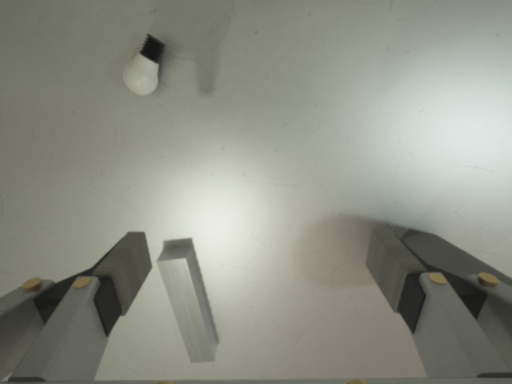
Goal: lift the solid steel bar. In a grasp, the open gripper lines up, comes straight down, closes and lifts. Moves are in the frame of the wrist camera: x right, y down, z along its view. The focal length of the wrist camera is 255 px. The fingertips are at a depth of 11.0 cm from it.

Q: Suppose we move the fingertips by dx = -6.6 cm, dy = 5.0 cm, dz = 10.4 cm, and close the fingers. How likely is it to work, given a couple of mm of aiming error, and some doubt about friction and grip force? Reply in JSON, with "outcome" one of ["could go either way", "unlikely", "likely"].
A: {"outcome": "could go either way"}

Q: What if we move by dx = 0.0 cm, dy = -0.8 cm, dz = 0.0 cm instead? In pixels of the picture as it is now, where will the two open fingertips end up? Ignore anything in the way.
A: [149, 232] and [367, 229]

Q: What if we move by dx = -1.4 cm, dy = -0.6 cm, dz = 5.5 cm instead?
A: [162, 222] and [308, 220]

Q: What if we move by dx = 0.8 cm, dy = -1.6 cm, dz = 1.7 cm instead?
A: [179, 210] and [368, 208]

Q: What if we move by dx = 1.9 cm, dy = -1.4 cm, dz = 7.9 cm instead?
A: [219, 206] and [346, 204]

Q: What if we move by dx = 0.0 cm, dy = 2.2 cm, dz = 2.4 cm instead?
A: [168, 280] and [347, 278]

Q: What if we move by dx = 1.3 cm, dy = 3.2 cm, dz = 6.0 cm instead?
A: [207, 277] and [348, 276]

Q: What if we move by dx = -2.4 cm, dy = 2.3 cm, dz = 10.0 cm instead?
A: [170, 249] and [285, 248]
